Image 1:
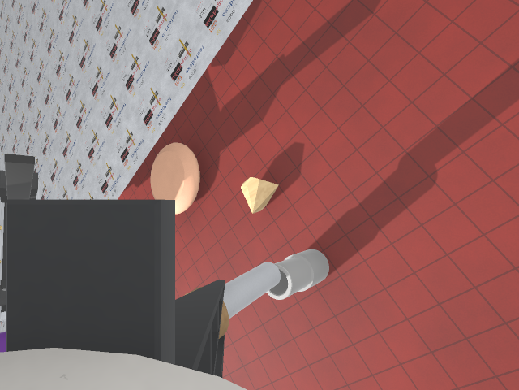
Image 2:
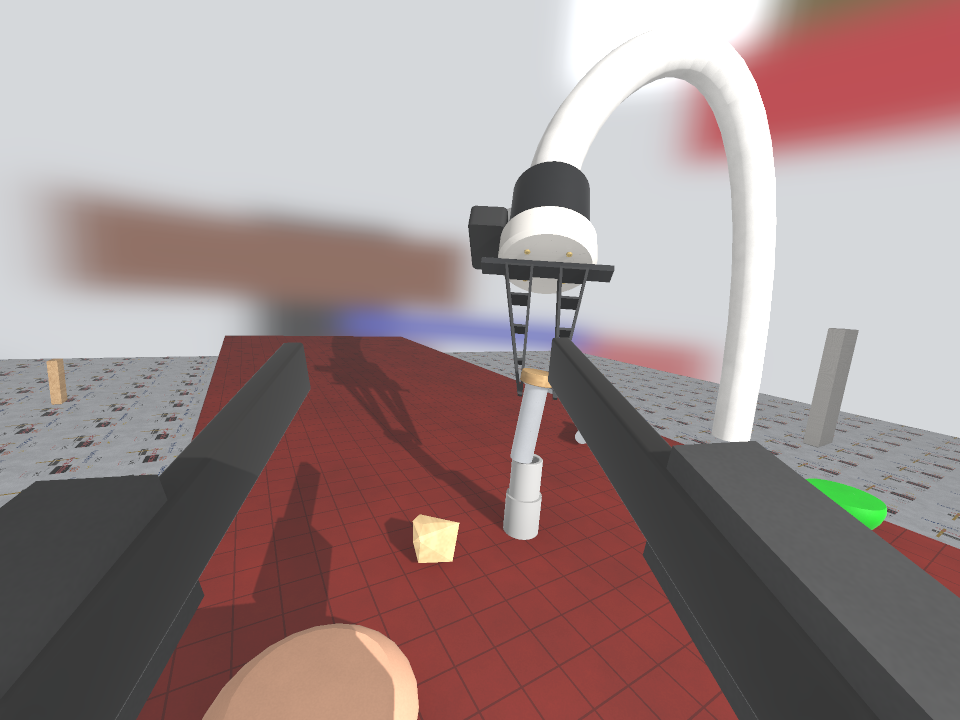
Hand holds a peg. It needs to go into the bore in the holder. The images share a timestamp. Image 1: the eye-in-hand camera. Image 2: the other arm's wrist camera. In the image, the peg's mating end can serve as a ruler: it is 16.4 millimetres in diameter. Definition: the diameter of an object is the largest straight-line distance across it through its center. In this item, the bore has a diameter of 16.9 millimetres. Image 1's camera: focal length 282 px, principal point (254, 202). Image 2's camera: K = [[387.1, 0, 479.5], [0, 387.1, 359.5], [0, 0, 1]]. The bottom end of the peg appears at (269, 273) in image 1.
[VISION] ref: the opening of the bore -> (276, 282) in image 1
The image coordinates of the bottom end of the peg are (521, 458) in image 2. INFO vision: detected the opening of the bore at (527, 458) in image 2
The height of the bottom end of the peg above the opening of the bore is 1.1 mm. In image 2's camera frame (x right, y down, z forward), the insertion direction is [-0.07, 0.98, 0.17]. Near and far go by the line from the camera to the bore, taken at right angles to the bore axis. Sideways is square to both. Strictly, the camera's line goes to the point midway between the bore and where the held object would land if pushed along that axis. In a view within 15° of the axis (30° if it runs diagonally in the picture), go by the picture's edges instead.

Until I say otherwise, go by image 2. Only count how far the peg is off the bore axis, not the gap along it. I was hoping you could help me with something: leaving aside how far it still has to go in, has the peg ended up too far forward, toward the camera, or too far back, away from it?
forward

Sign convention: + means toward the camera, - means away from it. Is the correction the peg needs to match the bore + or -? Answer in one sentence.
The correction is -.

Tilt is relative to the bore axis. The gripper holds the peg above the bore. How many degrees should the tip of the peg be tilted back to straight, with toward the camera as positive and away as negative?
-2°

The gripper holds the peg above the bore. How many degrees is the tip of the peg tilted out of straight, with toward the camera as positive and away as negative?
+2°

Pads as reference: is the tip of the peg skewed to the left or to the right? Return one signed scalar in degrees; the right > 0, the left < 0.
-6

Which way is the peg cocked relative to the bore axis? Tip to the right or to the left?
left

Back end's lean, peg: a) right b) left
a
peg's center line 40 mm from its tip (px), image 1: (232, 297)
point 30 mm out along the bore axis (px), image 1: (248, 294)
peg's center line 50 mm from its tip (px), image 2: (535, 394)
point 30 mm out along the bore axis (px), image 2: (531, 420)
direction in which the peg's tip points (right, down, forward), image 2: [-0.19, 0.97, 0.15]
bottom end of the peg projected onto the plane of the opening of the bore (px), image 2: (520, 459)
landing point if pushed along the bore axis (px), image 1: (270, 273)

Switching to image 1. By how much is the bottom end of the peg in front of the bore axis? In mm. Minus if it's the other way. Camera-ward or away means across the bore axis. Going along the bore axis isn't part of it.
-1.8

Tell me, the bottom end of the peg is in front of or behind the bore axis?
behind
